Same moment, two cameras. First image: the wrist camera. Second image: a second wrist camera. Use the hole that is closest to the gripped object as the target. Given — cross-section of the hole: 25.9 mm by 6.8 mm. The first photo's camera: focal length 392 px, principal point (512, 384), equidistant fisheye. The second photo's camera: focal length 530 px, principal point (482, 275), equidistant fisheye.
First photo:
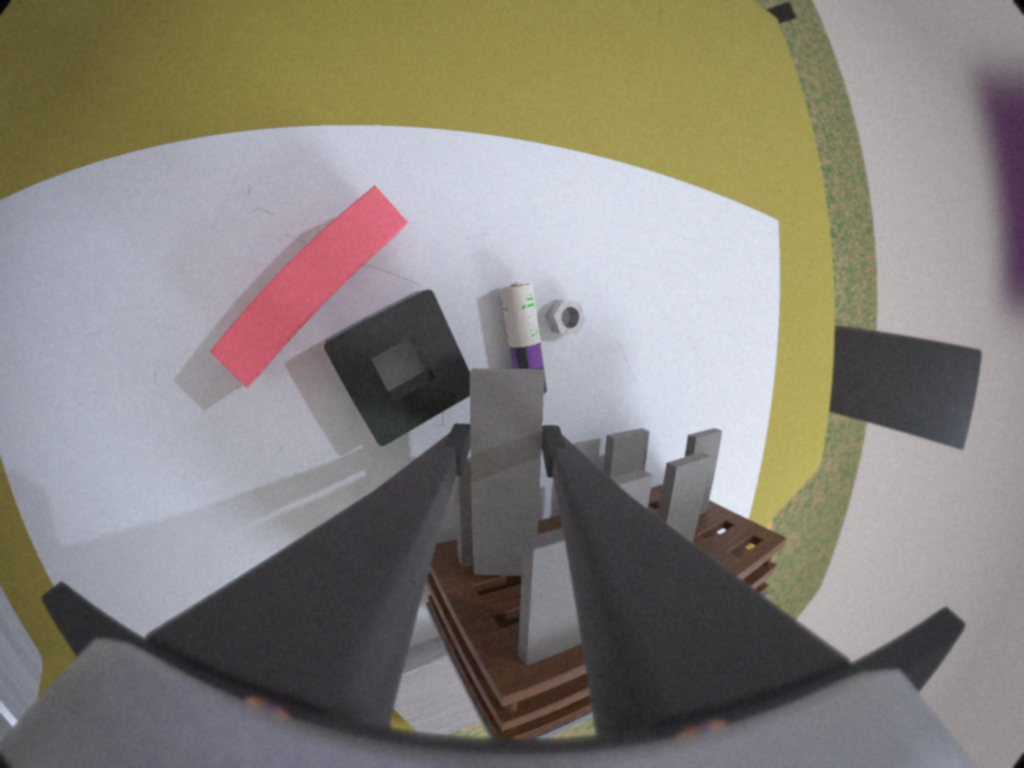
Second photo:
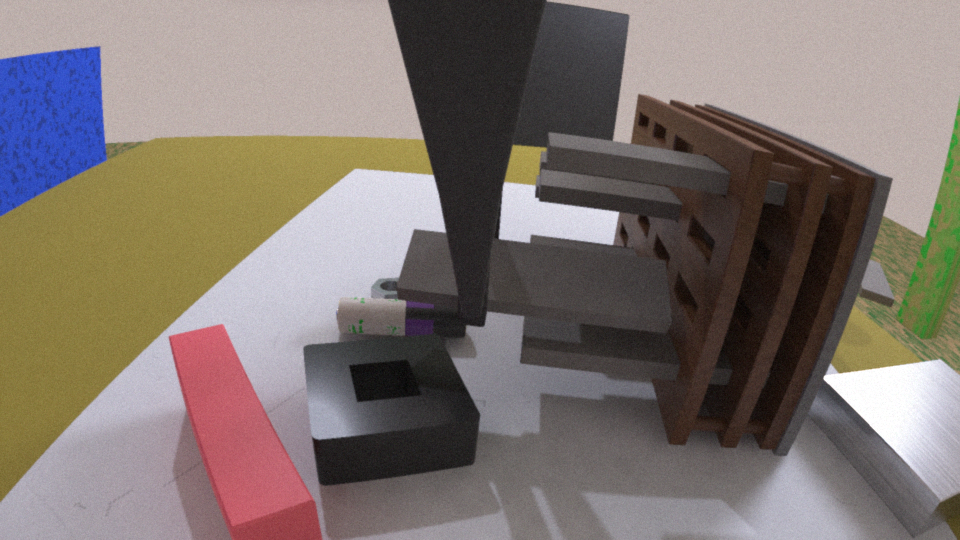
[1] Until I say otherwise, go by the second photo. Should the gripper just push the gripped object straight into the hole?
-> Not yet. Twist the gripped object 26 degrees counterclockwise, as seen from its rear end. Then slide it straight in.

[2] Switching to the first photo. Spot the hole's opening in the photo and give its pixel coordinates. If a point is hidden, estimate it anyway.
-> (504, 582)

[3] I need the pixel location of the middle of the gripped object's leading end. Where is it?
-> (504, 571)

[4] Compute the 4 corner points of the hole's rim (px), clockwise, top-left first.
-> (473, 585), (527, 570), (534, 578), (479, 594)

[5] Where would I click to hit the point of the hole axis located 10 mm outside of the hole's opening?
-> (504, 564)

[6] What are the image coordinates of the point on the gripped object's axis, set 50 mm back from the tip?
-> (505, 465)

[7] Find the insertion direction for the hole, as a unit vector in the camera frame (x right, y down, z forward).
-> [-0.02, 0.98, 0.20]

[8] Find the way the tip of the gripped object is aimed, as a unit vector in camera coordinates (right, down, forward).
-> [-0.02, 0.98, 0.20]

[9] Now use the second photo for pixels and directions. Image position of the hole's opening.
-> (684, 298)

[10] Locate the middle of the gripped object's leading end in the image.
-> (666, 295)

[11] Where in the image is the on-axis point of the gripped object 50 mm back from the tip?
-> (515, 276)

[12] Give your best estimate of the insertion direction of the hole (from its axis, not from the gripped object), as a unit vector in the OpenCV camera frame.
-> [0.99, 0.12, -0.06]

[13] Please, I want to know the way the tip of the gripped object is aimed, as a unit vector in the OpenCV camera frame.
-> [0.99, 0.12, -0.06]

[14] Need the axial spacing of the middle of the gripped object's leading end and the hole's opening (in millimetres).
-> 6 mm

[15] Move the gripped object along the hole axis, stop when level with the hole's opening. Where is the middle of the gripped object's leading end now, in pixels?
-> (684, 298)

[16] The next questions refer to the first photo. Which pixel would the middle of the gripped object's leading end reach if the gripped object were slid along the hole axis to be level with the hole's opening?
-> (504, 582)
